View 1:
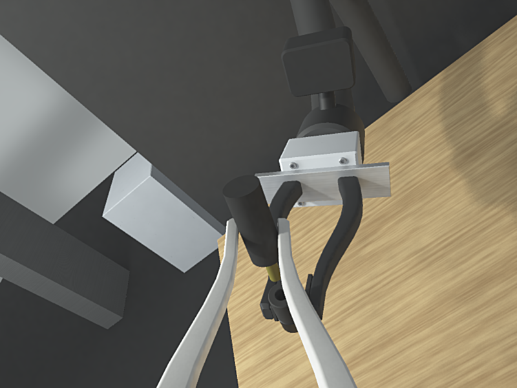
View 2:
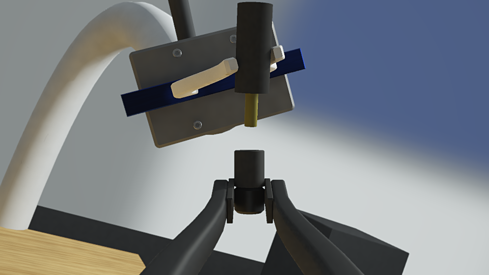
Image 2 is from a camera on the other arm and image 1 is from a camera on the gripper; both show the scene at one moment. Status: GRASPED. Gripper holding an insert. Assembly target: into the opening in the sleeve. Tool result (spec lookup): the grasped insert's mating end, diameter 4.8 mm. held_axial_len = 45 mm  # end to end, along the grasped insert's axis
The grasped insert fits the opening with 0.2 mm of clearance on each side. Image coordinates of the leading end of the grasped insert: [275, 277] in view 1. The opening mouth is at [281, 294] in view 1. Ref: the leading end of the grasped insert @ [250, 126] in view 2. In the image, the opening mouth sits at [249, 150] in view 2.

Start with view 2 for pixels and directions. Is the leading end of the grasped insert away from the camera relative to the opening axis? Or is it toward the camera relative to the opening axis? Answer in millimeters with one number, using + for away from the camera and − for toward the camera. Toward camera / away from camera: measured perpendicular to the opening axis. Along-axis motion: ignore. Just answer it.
-2.3
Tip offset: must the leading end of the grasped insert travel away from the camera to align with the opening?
Yes
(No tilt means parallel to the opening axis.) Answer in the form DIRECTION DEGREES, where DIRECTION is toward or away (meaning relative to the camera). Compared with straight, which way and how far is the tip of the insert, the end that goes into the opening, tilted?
away 8
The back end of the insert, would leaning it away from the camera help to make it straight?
Yes
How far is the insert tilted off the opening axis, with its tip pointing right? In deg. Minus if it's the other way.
-2
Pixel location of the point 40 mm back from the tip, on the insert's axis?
[254, 18]
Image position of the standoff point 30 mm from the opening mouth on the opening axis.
[249, 72]
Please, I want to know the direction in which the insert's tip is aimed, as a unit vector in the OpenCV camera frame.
[-0.04, 0.99, 0.16]
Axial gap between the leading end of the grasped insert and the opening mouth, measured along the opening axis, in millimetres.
9.1 mm
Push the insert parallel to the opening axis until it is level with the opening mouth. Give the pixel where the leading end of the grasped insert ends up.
[250, 150]
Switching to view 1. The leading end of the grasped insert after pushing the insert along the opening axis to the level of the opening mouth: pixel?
[281, 289]
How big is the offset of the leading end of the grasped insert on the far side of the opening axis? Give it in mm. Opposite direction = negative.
+2.2
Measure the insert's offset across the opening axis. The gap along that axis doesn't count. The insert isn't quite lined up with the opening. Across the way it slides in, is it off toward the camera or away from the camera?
away
